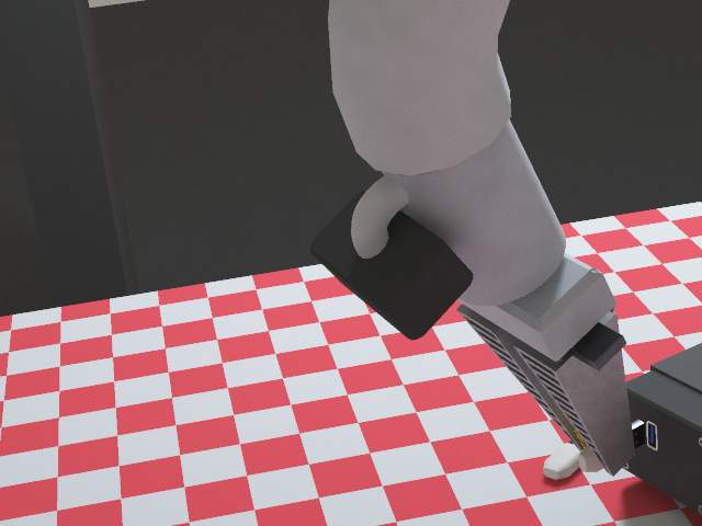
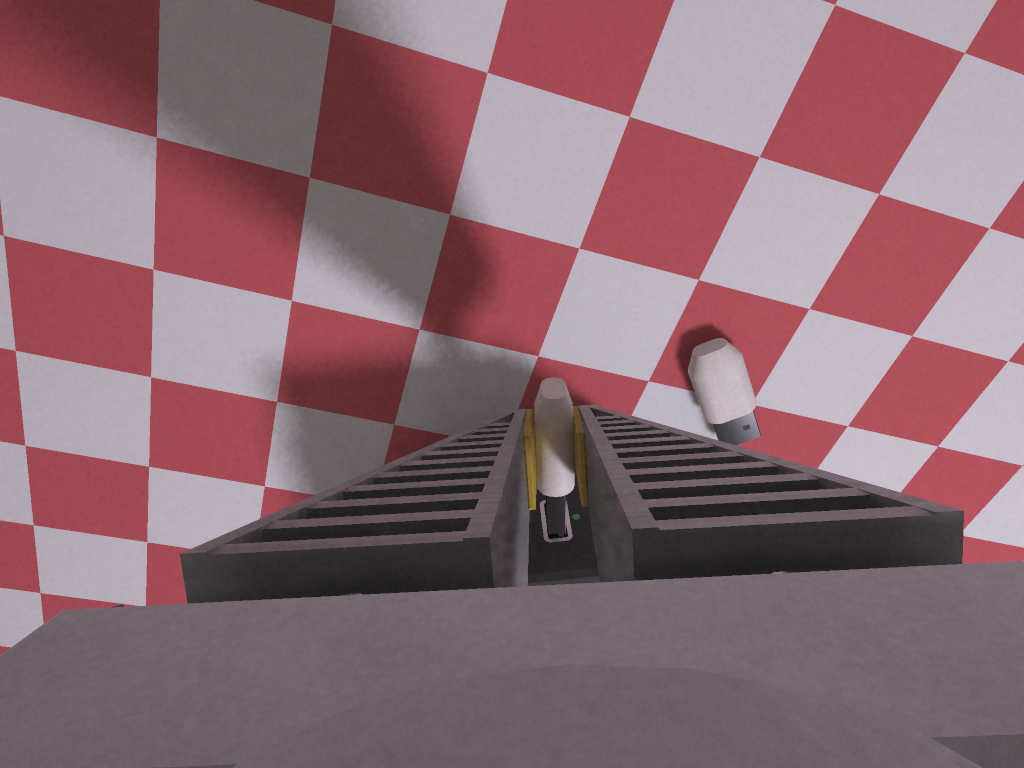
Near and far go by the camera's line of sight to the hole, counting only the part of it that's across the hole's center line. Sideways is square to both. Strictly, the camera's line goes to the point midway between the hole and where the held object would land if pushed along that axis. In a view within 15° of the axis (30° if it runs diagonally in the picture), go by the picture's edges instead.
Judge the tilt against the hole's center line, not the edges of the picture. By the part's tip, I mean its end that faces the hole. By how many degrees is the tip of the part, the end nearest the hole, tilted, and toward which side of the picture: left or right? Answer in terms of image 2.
2° to the left
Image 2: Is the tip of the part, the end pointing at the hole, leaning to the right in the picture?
No
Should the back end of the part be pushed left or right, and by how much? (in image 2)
Left, 2°
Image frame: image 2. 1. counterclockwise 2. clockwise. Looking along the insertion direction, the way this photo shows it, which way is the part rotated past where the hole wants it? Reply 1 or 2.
2
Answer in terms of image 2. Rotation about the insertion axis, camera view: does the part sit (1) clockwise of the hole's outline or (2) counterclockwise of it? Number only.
1
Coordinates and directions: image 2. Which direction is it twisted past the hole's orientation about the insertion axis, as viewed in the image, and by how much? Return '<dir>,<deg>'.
clockwise,4
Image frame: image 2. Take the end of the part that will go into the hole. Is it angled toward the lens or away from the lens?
Toward the lens
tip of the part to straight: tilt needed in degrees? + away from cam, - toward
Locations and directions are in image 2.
+6°
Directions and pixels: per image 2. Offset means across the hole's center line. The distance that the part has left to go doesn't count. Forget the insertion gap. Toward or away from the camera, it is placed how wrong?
Too much toward the camera
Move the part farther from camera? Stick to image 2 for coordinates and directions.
Yes
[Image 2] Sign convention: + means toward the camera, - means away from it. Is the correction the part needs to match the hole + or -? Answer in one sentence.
The correction is -.
